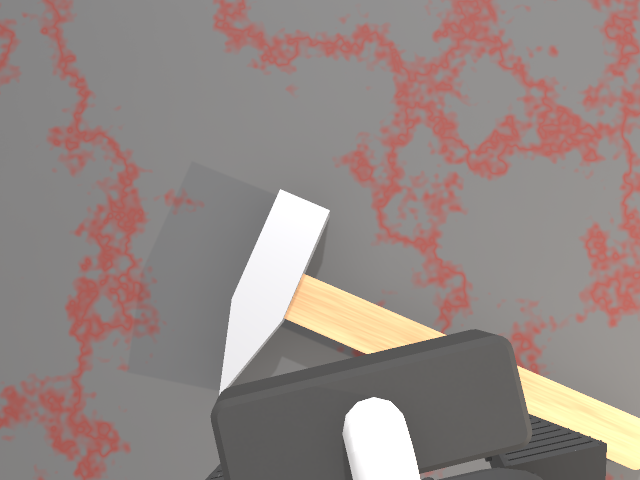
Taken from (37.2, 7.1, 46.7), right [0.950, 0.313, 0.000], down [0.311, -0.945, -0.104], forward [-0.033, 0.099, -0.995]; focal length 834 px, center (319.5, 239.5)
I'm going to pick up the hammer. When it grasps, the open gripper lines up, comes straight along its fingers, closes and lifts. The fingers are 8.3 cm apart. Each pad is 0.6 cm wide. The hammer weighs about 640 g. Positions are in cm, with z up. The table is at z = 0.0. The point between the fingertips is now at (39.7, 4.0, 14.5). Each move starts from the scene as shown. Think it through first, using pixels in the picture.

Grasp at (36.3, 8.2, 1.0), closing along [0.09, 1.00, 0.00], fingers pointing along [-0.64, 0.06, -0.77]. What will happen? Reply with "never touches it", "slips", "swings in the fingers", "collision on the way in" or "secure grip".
Open fingertips: (280, 373) and (340, 233)
Their height above the table: 1.0 cm
Way in: clear.
The fingers overlap it by 1.7 cm from their tips.
Width at the pads: 2.5 cm
Once gripped, the pads press on it head-on.
Weight: about 640 g
Center of mass: (293, 288)
The pads can hold that.
Answer: secure grip

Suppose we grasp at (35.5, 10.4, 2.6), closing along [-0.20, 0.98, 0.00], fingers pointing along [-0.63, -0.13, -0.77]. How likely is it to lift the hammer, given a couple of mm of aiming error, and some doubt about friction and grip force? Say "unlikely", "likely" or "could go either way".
Open fingertips: (300, 336) and (318, 181)
Their height above the table: 2.6 cm
Way in: clear.
The fingers overlap it by 0.6 cm from their tips.
They meet a corner or a slope.
That's too steep for friction to hold.
Answer: unlikely

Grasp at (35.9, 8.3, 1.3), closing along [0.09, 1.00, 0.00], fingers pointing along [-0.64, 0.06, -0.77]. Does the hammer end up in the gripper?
Open fingertips: (273, 370) and (334, 229)
Their height above the table: 1.3 cm
Way in: clear.
The fingers overlap it by 1.3 cm from their tips.
Width at the pads: 2.5 cm
Once gripped, the pads press on it head-on.
Weight: about 640 g
Center of mass: (293, 288)
The pads can hold that.
Answer: Yes.

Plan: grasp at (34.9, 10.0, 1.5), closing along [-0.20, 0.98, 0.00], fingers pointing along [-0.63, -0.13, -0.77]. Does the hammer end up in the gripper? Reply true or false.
Open fingertips: (288, 339) and (306, 188)
Their height above the table: 1.5 cm
Way in: clear.
The fingers overlap it by 1.9 cm from their tips.
Width at the pads: 6.7 cm
Once gripped, the pads press on it about 20° from head-on.
Weight: about 640 g
Center of mass: (293, 288)
The pads can hold that.
Answer: true
